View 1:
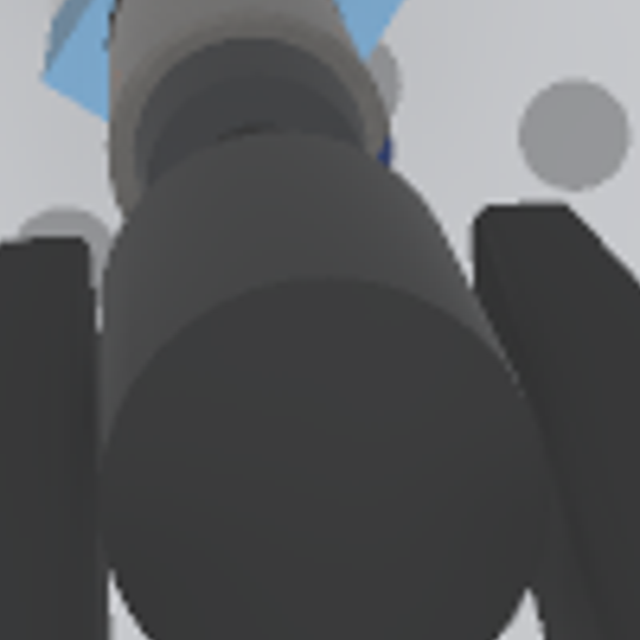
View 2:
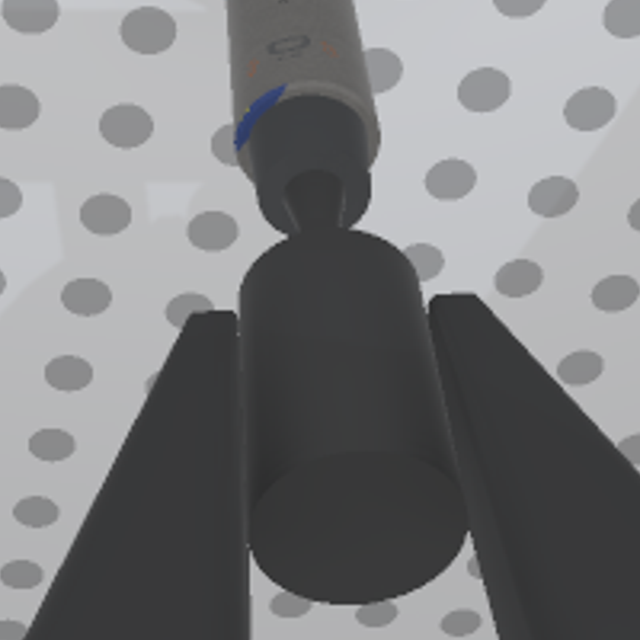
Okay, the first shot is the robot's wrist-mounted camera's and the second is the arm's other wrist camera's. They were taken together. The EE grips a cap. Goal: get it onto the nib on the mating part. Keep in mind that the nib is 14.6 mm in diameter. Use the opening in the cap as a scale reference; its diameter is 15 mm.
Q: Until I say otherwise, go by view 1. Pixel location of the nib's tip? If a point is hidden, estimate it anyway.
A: (263, 209)
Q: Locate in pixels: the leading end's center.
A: (280, 310)
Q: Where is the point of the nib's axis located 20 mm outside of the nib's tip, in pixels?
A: (282, 293)
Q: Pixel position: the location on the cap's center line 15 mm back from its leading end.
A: (299, 394)
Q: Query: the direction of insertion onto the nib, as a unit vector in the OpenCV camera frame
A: [-0.02, -0.03, 1.00]
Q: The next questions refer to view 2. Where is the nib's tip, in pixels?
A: (319, 231)
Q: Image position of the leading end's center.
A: (329, 299)
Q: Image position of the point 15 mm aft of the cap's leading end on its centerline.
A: (342, 404)
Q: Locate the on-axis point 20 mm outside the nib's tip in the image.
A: (336, 358)
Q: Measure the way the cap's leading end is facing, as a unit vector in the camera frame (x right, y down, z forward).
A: [-0.05, -0.50, 0.86]
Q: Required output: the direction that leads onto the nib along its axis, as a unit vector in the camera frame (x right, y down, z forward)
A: [-0.06, -0.52, 0.85]
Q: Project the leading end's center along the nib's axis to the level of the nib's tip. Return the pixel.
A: (318, 215)
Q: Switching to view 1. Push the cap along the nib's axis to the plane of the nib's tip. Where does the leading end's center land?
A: (266, 250)
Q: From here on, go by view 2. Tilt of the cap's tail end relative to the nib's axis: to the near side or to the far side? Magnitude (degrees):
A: 1 degree to the near side
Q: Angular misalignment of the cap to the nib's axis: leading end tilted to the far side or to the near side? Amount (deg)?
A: 1 degree to the far side
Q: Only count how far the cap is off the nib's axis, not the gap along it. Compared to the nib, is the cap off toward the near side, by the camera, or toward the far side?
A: Toward the near side, 2 mm.
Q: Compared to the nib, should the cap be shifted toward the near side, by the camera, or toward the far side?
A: Toward the far side, 2 mm.
